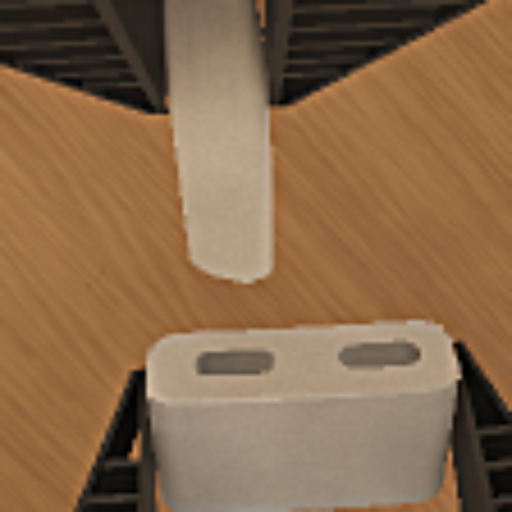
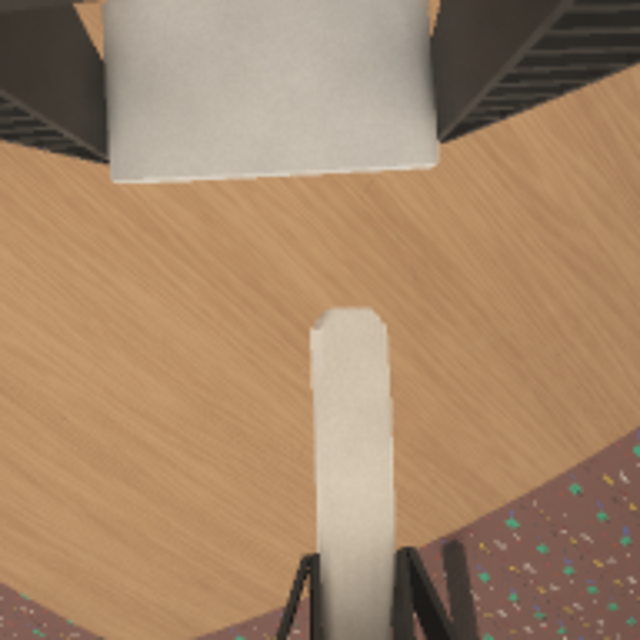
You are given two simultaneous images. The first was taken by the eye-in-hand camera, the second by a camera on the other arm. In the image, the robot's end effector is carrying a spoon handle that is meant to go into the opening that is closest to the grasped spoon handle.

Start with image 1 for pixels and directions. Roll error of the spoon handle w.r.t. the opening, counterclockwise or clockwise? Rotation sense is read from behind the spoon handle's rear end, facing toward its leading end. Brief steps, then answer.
Across its leading end, its midline runs from x=208, y=266 to x=256, y=276
Matched to the opening, that would run from x=207, y=272 to x=257, y=270
So it's rolled about 17° clockwise
So: Clockwise

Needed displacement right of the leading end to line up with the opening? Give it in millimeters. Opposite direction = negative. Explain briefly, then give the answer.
Leading end at x=232, y=271, opening at x=235, y=362
Gap along the axis ≈ 28.1 mm
Pushed straight in, it lands at x=238, y=377
Its miss has a component of 2.2 px right
Scale that way ≈ 4.73 px/mm
Offset = 2.2 / 4.73 = 0.5 mm
So: -0.5

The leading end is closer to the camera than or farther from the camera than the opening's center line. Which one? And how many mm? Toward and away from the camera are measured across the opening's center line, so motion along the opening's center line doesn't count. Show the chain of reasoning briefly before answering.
Image 1: leading end at x=232, y=271, opening at x=235, y=362
Image 2: leading end at x=347, y=309, opening at x=343, y=170
Let g be the gap along the axis, d the offset away from image 1's camera, and s the offset to the right in image 1
s ≈ 0.5 mm
In image 1 it looks 17.7 mm out along the axis: 0.74 g + 0.67 d = 17.7
In image 2 it looks 28.3 mm out along the axis: 1.0 g - 0.04 d = 28.3
Solving: g = 28.1 mm, d = -4.6 mm
So: Closer, 4.6 mm

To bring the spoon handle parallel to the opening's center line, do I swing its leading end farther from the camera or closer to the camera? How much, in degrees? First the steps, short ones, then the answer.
If it were straight, the spoon handle would be seen about 53° from end-on
It's seen about 35° from end-on
Its rear end leans 53 - 35 = 18° closer to the camera, so its leading end points farther from the camera
So: Closer, 18°

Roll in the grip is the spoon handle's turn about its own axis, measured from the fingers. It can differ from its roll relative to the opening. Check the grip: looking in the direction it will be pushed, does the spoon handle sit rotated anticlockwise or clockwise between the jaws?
It sits rotated clockwise between the jaws.

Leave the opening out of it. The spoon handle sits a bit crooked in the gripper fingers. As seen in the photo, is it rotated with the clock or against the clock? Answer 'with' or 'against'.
with
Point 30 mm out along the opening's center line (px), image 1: x=228, y=249
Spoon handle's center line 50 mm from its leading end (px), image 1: x=217, y=88
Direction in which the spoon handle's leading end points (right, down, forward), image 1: [0.13, 0.69, 0.71]
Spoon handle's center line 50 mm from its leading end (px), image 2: x=356, y=550
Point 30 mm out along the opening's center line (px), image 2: x=348, y=312
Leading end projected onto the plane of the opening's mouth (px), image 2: x=343, y=171

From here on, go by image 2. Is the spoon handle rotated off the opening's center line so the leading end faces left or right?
Left

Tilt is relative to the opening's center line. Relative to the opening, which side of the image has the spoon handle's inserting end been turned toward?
Left

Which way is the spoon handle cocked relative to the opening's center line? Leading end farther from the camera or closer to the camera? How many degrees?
Farther, 18°

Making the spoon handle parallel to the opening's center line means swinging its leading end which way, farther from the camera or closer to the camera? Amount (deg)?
Closer, 18°

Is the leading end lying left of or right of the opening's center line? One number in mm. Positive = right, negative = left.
-0.1

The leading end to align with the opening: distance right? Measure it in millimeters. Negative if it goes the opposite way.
0.1
